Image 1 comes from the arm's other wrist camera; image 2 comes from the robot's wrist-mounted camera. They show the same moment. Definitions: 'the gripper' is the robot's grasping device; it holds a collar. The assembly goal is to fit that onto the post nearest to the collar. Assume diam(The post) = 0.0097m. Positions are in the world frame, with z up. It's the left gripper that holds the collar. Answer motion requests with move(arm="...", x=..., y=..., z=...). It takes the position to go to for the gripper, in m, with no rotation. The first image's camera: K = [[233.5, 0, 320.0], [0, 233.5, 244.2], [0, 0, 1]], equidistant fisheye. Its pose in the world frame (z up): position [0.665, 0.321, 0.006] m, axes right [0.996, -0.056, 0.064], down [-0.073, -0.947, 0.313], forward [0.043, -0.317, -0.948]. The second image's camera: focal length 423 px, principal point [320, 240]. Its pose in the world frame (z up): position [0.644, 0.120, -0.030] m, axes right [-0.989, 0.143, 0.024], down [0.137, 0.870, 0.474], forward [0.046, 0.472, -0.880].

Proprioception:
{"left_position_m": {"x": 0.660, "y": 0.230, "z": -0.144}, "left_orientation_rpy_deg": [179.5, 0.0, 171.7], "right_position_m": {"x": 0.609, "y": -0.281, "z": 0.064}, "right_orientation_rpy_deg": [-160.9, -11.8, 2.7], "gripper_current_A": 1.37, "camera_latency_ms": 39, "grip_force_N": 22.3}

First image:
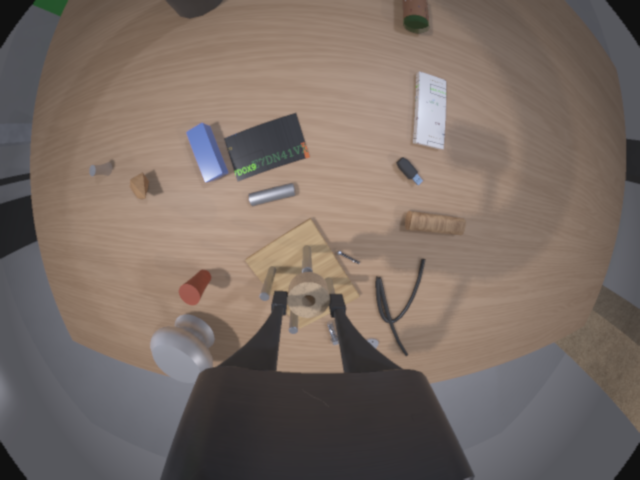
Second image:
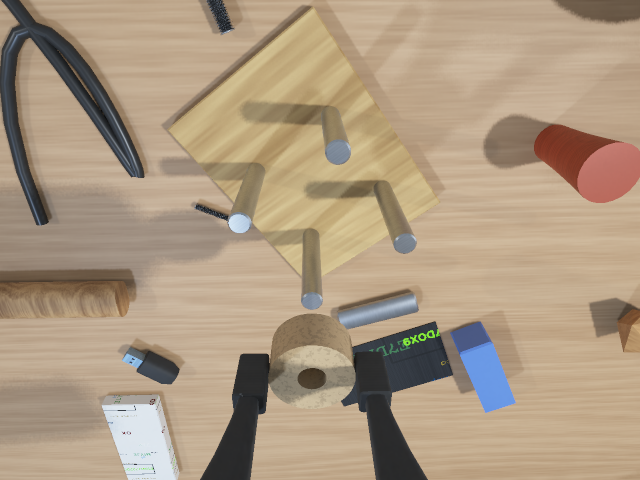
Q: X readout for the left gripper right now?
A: 0.660 m
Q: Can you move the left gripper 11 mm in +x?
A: move(arm="left", x=0.671, y=0.230, z=-0.144)
